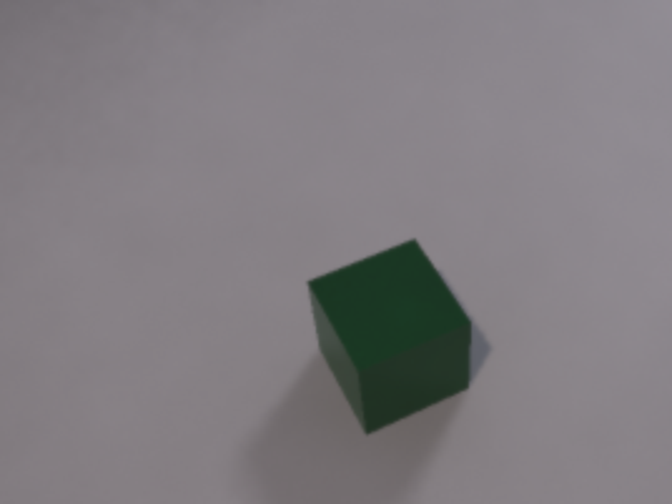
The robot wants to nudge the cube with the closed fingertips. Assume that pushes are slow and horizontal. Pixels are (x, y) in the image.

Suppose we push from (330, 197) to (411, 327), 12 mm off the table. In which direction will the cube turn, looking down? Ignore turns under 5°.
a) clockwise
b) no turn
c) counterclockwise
a
